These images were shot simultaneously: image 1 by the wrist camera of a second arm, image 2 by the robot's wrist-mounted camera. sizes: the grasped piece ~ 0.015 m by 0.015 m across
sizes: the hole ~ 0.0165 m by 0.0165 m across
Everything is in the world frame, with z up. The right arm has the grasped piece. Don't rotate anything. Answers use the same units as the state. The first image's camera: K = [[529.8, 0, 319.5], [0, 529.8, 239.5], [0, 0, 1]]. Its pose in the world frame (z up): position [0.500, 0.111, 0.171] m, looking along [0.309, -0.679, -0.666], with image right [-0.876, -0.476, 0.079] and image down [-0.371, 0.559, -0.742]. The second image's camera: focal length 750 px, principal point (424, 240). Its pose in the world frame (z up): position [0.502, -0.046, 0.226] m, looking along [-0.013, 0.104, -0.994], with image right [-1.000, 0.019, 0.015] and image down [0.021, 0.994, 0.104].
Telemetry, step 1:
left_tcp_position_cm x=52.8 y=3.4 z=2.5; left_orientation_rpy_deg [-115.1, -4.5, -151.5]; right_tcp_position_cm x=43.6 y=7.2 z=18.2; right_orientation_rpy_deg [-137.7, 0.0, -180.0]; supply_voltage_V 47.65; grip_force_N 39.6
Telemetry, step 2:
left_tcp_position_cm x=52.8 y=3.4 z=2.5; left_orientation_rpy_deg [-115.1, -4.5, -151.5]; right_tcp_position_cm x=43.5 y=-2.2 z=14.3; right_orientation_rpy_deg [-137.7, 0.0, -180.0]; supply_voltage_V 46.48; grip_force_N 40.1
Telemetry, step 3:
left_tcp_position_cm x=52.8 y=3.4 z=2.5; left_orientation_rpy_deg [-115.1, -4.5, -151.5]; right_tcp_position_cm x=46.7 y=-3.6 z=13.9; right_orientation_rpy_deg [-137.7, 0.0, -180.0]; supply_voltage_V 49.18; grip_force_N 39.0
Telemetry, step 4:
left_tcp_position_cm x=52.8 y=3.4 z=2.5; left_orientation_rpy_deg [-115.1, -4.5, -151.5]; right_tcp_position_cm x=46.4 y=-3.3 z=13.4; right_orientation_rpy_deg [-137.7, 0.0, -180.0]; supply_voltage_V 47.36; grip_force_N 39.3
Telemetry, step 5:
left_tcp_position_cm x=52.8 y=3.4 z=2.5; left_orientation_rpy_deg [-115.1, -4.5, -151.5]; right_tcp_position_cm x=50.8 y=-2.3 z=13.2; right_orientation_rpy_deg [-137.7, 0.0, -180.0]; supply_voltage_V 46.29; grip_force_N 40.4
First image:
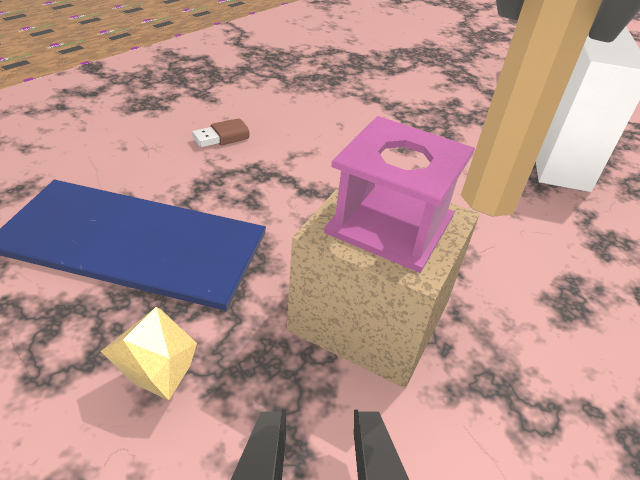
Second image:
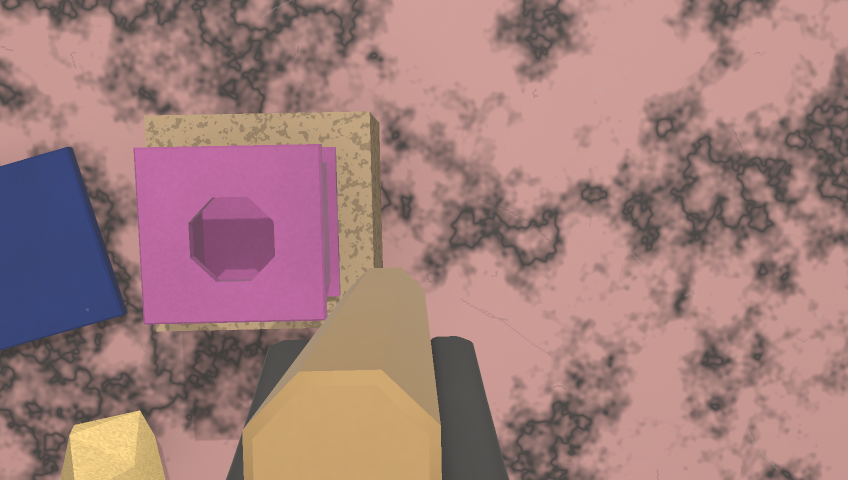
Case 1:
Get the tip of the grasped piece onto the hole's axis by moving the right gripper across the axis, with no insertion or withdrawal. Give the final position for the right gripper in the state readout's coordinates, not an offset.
x=53.8 y=-3.6 z=13.2
